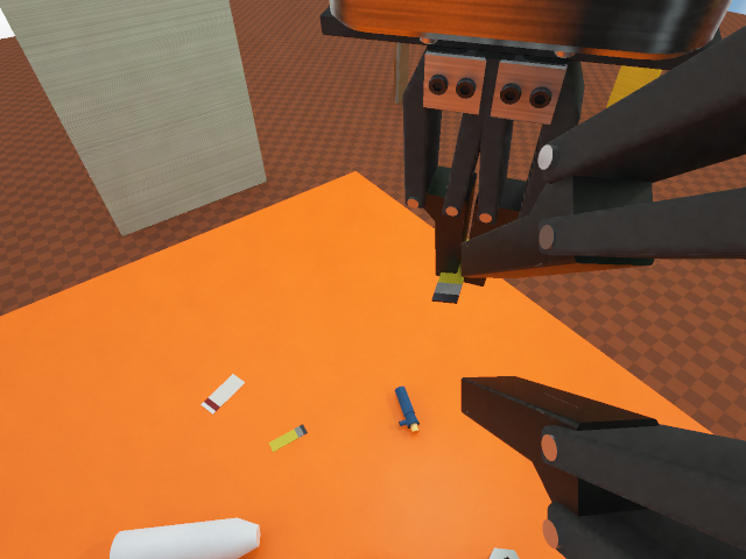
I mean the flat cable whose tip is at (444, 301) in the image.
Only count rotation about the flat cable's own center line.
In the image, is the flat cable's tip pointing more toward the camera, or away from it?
toward
